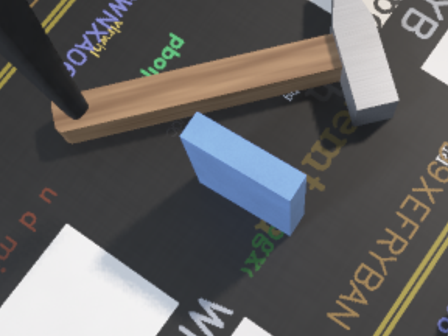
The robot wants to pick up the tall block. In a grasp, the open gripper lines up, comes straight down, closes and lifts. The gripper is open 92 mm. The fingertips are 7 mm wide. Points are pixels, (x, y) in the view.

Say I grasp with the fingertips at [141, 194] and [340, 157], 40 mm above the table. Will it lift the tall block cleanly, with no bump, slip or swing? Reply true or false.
true
